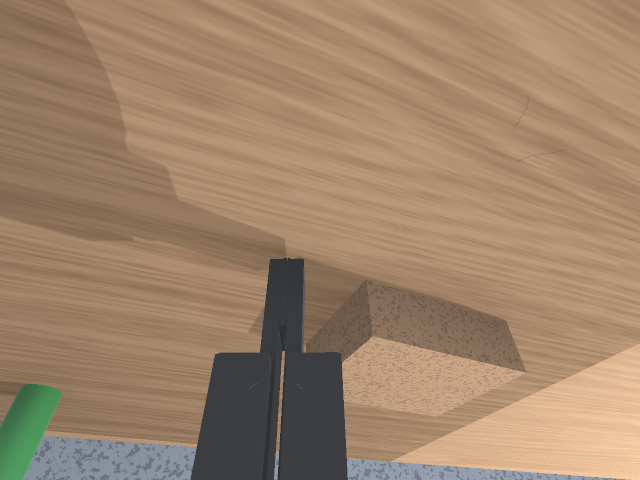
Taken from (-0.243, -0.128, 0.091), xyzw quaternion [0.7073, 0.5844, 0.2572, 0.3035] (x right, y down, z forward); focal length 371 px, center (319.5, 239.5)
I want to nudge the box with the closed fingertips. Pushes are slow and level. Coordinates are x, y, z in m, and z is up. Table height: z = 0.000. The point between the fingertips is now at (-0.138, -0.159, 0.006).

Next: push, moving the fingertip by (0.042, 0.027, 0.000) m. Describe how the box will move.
It slides along with almost no turn.

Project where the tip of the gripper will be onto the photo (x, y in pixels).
(371, 323)
